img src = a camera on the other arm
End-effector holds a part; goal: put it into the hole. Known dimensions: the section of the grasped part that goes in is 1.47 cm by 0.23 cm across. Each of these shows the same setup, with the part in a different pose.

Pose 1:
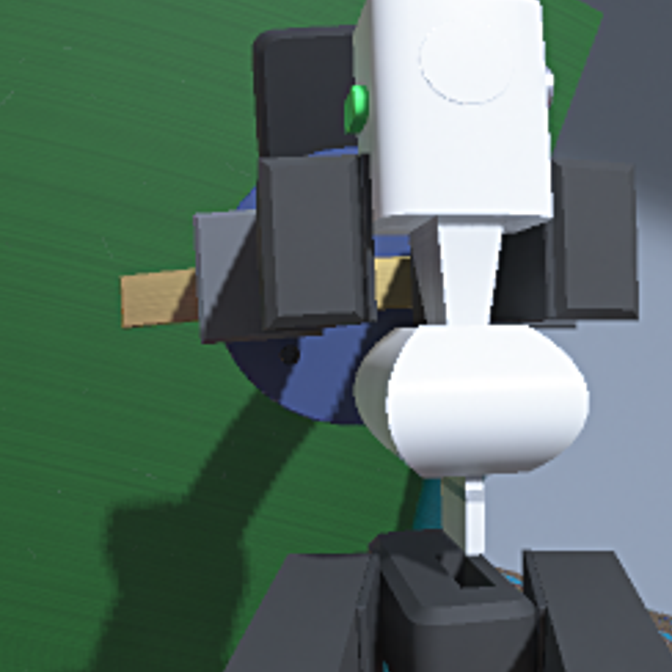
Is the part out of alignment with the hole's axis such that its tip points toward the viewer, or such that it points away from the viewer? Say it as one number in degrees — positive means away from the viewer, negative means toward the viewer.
0

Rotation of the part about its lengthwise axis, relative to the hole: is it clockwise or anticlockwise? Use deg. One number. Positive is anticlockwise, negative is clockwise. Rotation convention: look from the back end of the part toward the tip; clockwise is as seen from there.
0
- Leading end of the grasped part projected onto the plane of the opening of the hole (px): (462, 569)

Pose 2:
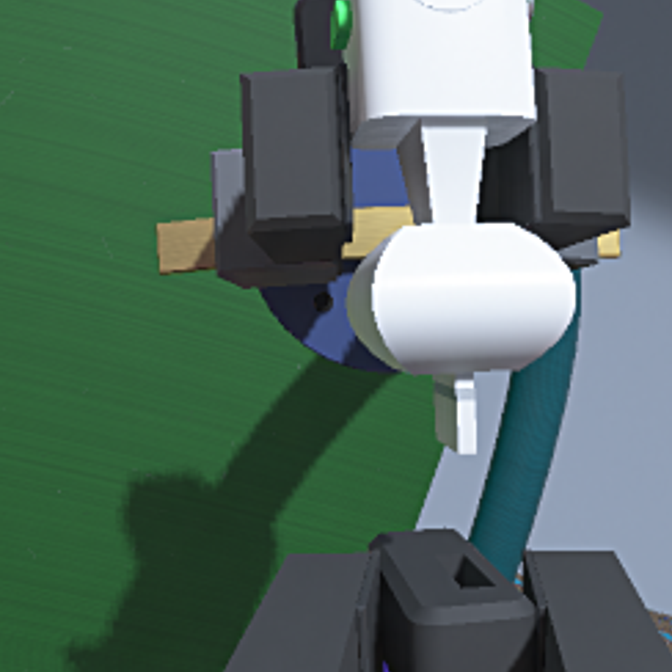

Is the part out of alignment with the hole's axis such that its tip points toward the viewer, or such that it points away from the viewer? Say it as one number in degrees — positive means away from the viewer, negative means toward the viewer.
1

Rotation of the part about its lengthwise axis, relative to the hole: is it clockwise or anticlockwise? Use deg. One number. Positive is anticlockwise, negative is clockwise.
-1
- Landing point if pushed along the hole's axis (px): (458, 565)

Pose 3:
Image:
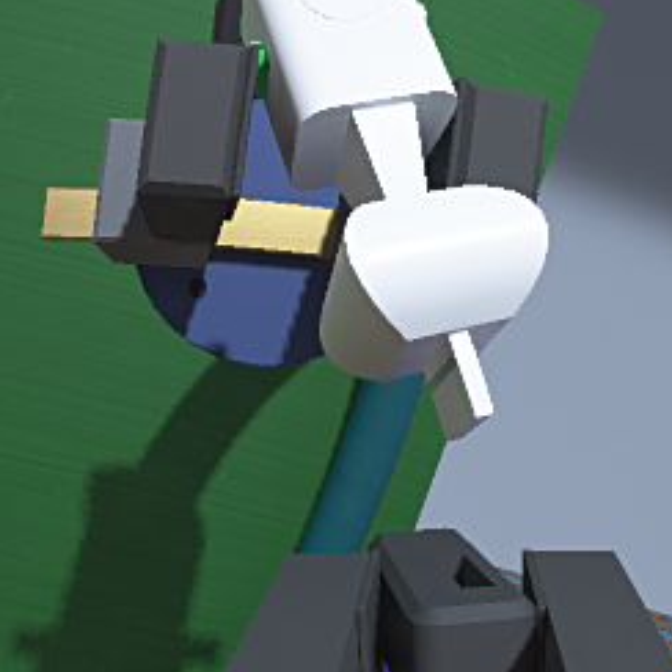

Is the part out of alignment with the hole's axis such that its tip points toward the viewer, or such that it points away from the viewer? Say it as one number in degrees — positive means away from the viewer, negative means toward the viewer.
-15

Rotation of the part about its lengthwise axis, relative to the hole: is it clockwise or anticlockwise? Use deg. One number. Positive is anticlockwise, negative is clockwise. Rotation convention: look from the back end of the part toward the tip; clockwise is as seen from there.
4
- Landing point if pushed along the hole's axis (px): (472, 579)

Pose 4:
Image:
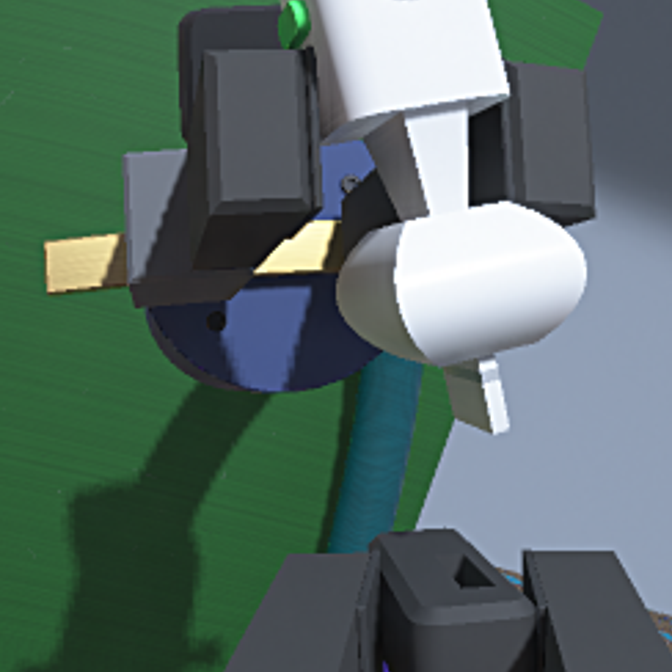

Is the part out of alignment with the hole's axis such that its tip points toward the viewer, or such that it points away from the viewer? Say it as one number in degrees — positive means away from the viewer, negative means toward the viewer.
7

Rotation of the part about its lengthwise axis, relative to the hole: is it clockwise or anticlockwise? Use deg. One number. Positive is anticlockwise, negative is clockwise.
6
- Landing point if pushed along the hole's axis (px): (483, 560)
